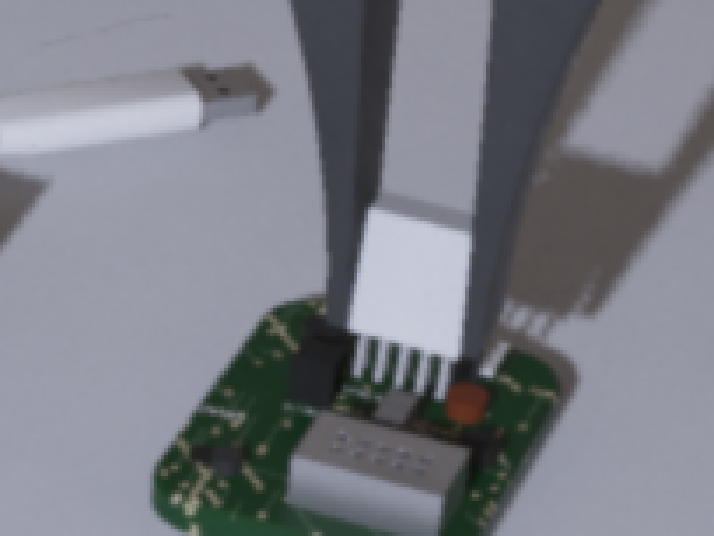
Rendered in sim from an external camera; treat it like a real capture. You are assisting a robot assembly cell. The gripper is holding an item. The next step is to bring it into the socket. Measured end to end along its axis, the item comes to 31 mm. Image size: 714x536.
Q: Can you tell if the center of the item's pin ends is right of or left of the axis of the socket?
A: Right
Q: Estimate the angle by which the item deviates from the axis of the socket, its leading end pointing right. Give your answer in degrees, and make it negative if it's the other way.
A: -3
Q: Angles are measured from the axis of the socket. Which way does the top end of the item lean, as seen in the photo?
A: Right
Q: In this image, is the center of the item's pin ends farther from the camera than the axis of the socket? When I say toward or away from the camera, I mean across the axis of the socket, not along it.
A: Yes
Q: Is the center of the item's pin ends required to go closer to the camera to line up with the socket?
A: Yes
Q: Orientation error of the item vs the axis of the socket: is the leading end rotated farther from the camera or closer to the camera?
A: Closer
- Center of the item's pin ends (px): (401, 381)
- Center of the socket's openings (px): (381, 453)
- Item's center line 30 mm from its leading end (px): (430, 217)
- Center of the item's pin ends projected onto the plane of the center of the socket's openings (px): (395, 430)
